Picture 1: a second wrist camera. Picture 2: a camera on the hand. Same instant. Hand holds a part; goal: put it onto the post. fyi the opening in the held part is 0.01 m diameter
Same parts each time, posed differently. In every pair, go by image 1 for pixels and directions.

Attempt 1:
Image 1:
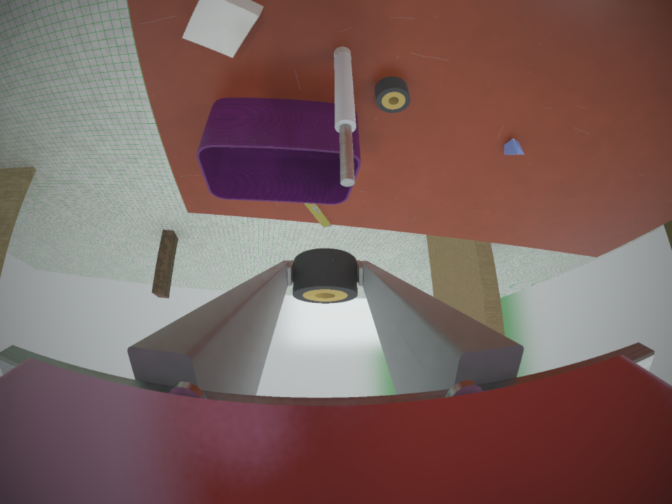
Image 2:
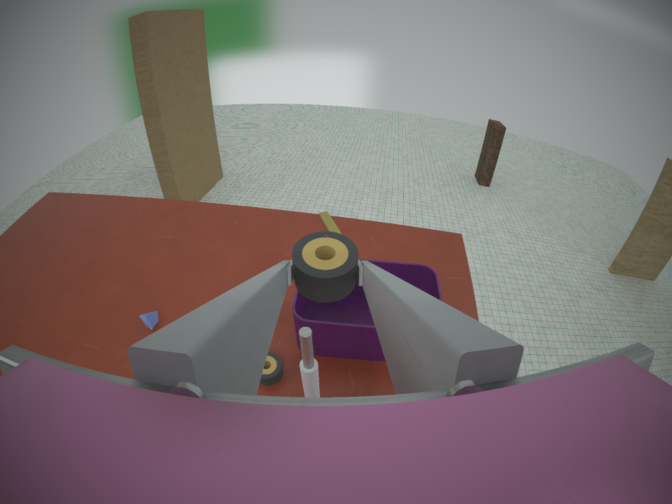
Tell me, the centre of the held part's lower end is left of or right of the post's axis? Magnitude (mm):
13 mm left

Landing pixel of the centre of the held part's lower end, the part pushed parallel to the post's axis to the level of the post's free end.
(325, 184)

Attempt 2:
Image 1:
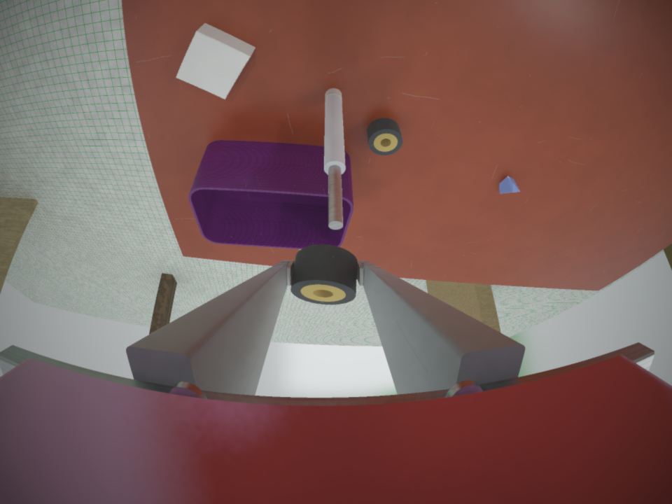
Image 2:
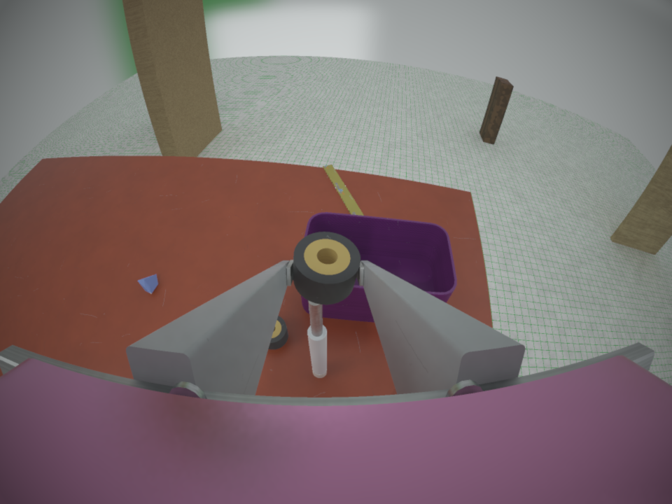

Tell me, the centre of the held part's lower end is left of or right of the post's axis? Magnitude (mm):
5 mm left

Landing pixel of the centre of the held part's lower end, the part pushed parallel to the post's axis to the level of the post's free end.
(326, 224)

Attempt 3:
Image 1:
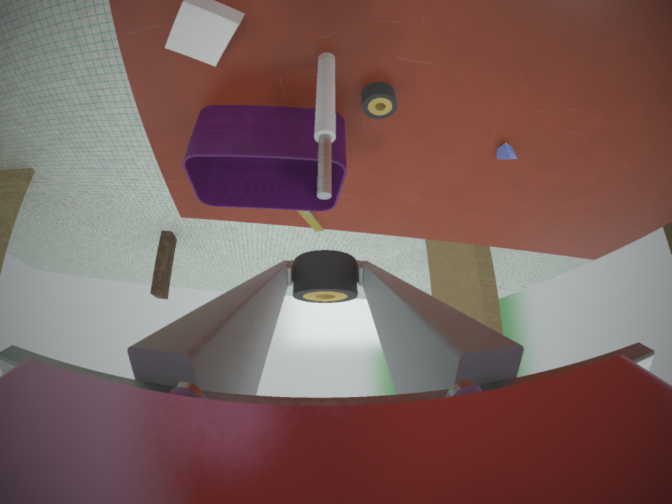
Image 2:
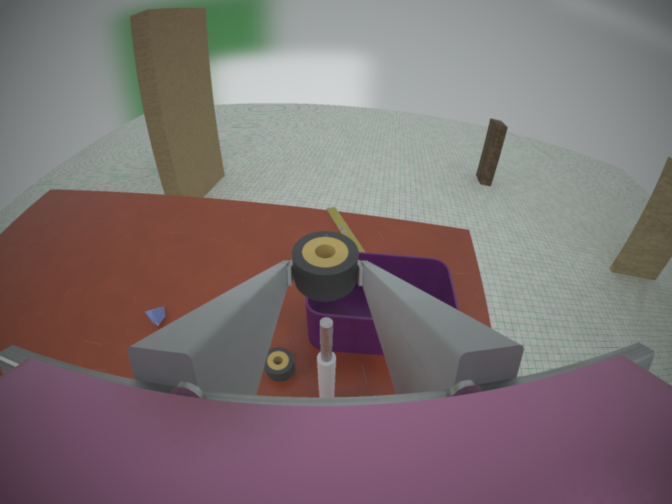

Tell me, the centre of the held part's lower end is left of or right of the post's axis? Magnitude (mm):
1 mm right

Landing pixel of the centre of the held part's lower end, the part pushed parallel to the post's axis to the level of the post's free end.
(325, 196)

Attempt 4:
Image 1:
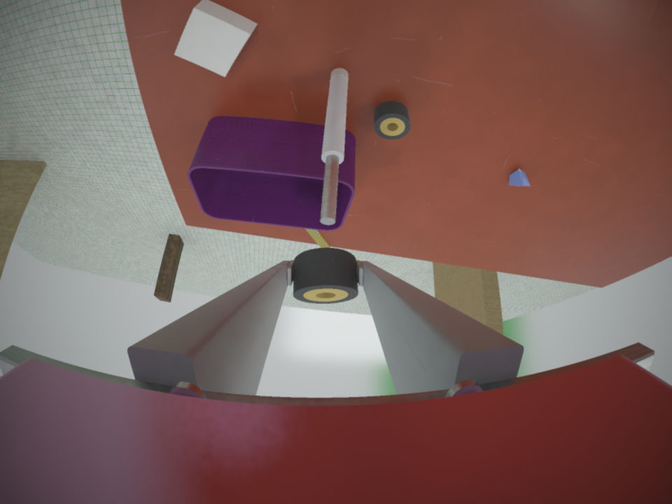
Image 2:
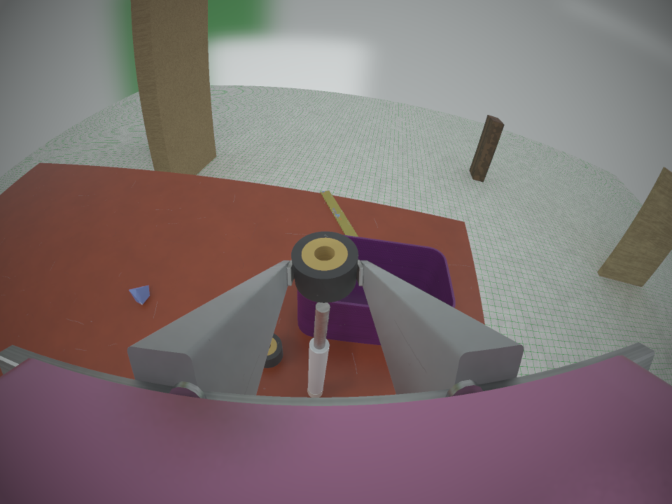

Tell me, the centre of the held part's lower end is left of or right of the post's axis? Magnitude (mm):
0 mm

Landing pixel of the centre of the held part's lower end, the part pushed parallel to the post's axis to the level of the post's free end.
(327, 223)

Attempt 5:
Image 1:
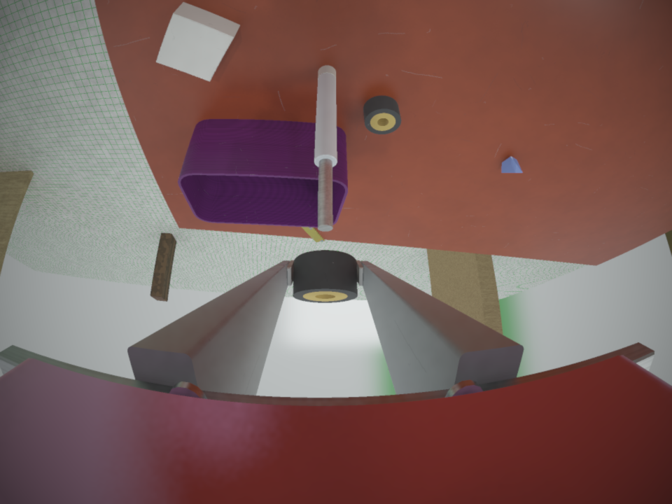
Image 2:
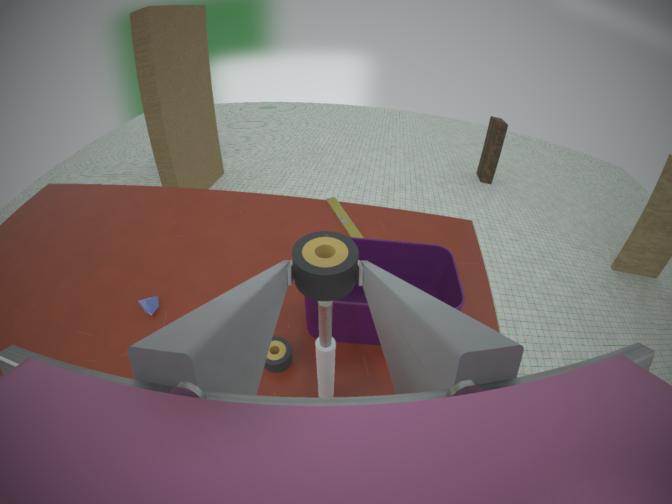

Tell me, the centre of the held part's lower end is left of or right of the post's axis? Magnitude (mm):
0 mm

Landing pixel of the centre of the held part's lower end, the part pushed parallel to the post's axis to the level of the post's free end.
(325, 228)

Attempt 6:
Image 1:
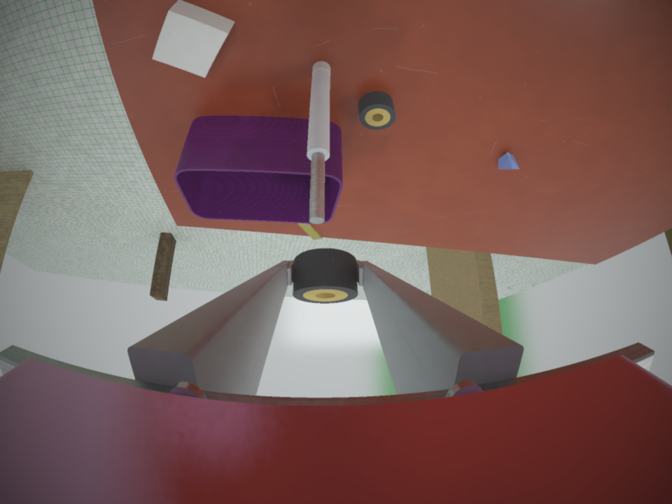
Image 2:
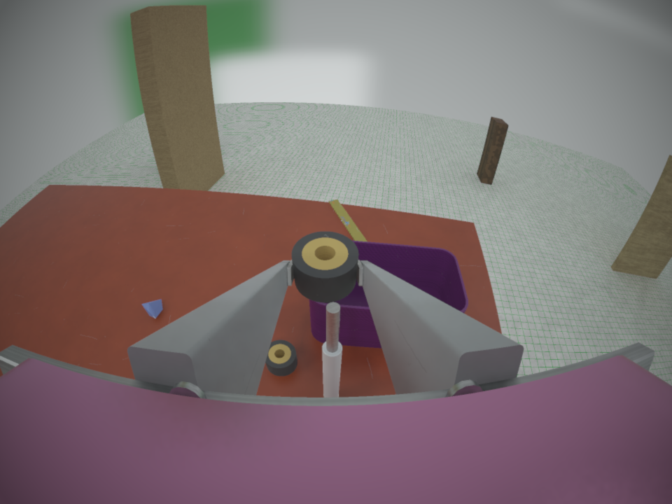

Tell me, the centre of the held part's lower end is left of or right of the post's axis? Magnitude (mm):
5 mm right

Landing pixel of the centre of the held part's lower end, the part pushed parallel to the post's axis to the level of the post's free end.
(325, 222)
